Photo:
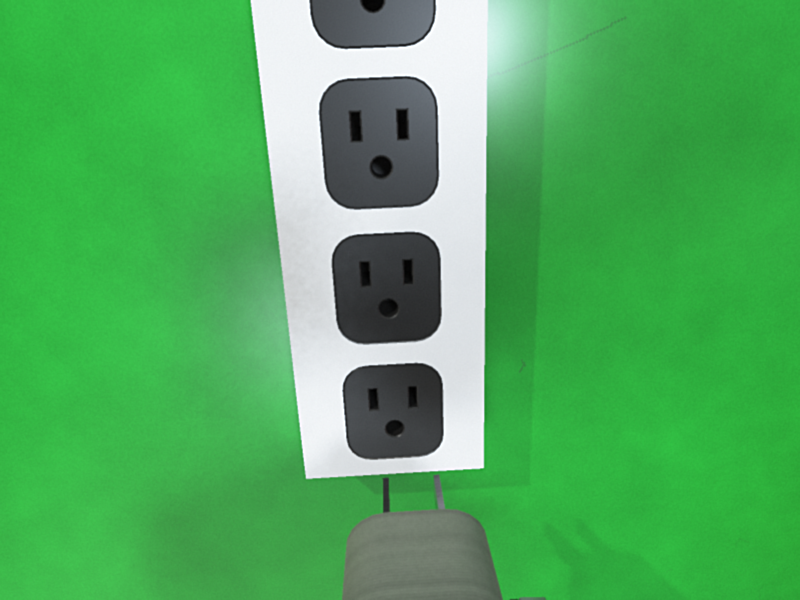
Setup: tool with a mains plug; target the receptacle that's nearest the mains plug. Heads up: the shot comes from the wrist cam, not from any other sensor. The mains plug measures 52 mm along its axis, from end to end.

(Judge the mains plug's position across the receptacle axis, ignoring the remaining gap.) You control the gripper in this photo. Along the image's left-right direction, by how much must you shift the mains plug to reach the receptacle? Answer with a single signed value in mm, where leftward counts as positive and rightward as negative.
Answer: +3.3 mm

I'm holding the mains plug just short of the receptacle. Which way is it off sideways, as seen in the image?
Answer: Right.

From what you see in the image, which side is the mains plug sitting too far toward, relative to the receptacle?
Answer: The right

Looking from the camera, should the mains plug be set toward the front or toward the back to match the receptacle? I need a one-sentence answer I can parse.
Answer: It should be set toward the front.

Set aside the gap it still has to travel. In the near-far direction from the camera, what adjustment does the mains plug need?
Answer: Move it nearer the camera.

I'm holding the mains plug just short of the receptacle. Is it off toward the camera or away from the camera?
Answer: It's off away from the camera.
